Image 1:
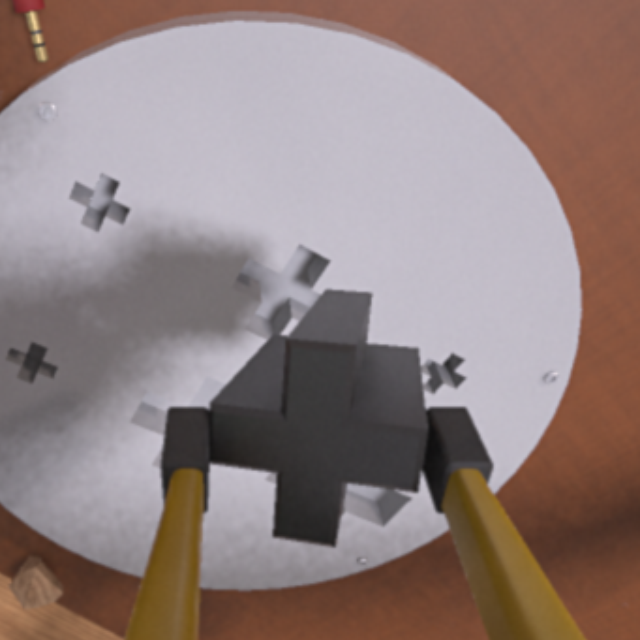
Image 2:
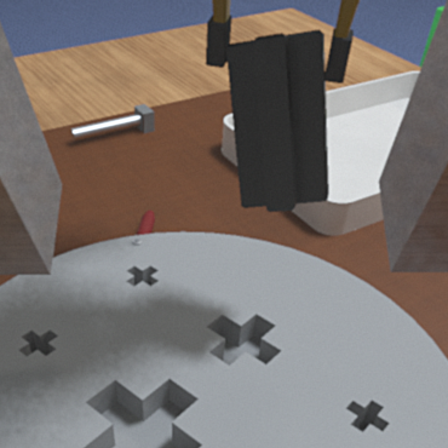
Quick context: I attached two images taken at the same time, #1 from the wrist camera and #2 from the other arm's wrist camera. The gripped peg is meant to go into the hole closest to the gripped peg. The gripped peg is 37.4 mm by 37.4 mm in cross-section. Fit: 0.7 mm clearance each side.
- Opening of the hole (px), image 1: [286, 296]
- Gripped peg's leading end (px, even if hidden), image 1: [342, 361]
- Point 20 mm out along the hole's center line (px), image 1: [290, 324]
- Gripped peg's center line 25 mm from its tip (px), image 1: [333, 387]
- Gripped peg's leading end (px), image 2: [285, 202]
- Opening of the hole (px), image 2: [243, 338]
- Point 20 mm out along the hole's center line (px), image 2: [247, 309]
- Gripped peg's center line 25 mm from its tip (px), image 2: [281, 142]
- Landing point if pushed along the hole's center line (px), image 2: [266, 318]
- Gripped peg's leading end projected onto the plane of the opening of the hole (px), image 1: [315, 249]
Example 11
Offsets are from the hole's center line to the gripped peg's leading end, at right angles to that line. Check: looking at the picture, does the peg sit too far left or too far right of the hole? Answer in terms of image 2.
Too far right
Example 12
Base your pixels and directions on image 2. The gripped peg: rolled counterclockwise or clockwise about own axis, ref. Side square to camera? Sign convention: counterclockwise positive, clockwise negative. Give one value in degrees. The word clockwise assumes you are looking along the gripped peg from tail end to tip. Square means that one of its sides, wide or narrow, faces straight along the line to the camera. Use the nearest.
-6.8
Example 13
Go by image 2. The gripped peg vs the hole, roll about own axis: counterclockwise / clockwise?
Counterclockwise
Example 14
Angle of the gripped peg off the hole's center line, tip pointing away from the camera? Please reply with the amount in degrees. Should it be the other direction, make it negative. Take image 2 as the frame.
-20.6
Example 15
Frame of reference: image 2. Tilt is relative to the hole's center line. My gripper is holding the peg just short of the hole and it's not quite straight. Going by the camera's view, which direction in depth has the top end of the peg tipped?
Away from the camera
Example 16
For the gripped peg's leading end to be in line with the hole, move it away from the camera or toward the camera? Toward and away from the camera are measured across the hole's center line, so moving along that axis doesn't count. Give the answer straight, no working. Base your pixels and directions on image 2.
Toward
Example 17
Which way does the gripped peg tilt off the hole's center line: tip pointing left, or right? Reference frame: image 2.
Right
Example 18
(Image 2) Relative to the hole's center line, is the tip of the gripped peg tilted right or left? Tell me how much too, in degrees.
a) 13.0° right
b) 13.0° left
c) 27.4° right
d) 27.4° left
a
